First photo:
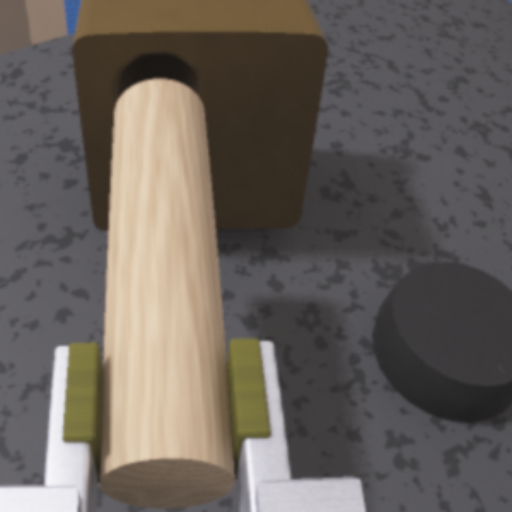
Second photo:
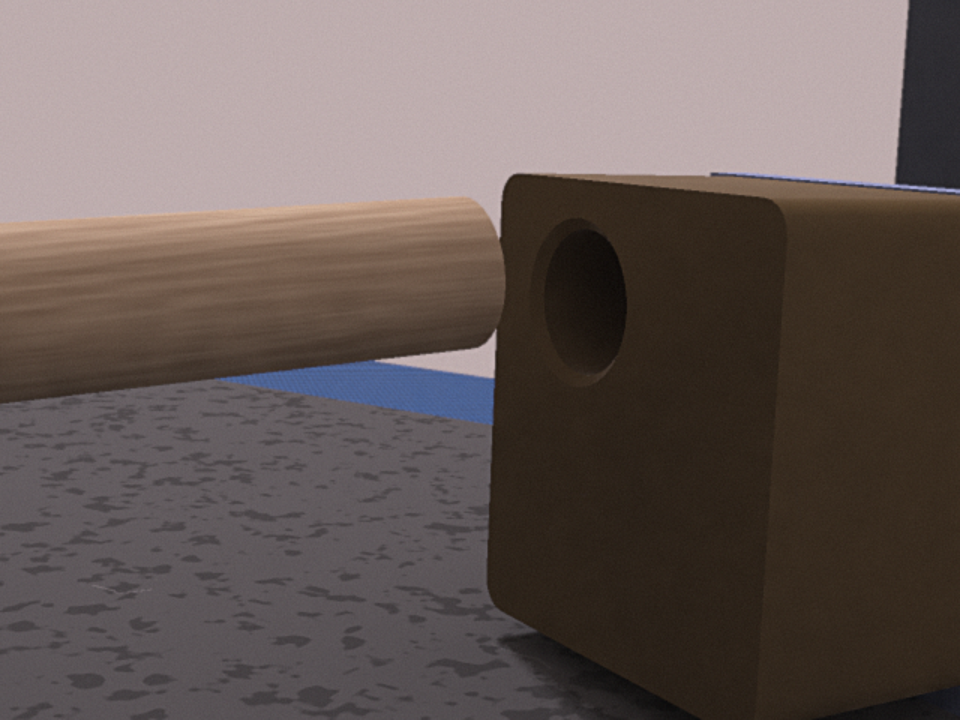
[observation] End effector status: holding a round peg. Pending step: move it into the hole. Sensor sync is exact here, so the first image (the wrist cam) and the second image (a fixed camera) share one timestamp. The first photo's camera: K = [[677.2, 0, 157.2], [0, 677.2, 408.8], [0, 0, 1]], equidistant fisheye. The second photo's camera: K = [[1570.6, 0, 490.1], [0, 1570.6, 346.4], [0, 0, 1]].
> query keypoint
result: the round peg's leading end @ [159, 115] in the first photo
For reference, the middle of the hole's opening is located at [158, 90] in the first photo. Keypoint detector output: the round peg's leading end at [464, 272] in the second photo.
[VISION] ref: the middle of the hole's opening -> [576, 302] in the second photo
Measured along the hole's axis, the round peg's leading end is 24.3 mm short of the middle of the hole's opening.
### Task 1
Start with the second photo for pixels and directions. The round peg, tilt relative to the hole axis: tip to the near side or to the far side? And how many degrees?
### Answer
1° to the near side
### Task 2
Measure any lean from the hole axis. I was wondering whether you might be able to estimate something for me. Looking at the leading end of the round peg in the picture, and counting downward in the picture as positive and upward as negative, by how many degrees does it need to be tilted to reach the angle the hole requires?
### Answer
+3°
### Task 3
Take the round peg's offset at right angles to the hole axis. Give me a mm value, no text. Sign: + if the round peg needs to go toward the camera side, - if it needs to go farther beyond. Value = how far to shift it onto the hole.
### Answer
-1
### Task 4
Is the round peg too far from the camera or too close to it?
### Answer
Too close to the camera, by 1 mm.
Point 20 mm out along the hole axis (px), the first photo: [159, 123]
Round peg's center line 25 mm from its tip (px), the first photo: [160, 168]
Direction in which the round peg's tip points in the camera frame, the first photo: [-0.01, -0.88, 0.47]
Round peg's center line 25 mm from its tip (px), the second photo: [336, 283]
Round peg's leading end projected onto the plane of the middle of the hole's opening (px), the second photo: [577, 270]
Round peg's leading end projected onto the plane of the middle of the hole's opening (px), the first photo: [158, 75]
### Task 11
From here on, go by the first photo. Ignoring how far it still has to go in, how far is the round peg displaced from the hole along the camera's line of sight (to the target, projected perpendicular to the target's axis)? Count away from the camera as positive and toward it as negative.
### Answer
-6 mm
